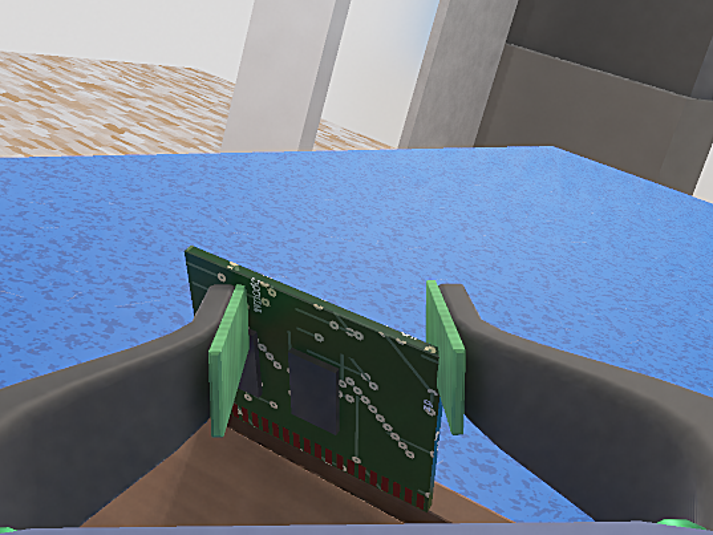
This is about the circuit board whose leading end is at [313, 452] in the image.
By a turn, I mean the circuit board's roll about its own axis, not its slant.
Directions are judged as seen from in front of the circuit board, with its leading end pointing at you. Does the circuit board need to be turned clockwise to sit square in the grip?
yes
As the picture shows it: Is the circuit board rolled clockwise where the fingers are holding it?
yes
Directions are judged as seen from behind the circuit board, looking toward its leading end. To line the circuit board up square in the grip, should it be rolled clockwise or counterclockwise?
counterclockwise
